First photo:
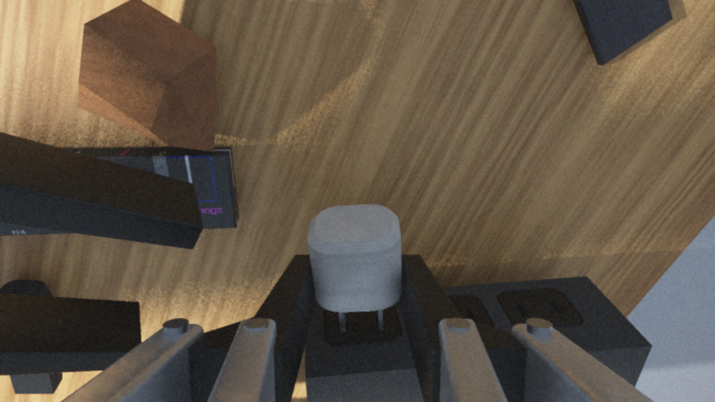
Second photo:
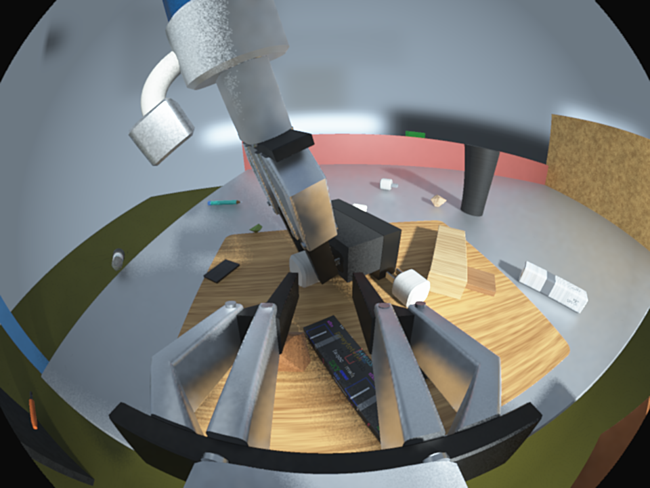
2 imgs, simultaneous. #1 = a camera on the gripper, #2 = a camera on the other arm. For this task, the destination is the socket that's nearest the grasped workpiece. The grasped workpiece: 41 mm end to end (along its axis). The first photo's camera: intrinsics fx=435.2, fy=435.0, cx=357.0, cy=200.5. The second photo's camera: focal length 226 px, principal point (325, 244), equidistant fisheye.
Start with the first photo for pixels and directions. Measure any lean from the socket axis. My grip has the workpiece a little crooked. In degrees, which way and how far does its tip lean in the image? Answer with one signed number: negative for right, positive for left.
-4°

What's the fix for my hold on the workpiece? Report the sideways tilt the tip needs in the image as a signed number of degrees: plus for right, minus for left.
-4°

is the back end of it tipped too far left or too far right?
left

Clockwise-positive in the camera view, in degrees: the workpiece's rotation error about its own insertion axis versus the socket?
6°

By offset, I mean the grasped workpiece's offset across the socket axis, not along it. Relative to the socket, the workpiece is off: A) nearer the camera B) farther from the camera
A

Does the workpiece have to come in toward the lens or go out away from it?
out
